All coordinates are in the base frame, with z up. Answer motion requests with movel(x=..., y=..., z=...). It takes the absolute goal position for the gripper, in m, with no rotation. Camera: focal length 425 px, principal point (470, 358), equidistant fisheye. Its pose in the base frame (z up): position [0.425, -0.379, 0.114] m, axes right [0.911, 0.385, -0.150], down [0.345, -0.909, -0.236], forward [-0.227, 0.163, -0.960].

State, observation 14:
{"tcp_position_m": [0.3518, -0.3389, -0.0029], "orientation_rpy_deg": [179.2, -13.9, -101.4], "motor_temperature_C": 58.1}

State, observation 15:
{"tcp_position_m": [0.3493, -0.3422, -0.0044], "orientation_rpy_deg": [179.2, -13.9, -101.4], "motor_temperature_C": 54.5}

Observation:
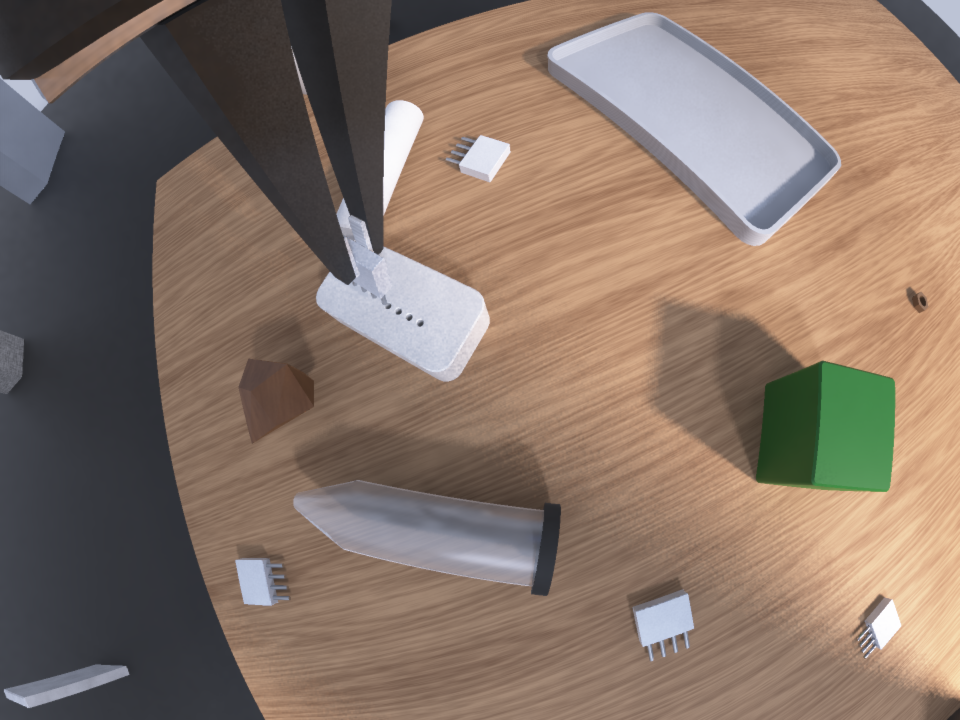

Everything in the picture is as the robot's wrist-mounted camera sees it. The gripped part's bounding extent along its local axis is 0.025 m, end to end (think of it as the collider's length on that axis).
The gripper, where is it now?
[0.3493, -0.3422, -0.0044]
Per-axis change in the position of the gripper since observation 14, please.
[-0.0025, -0.0033, -0.0015]
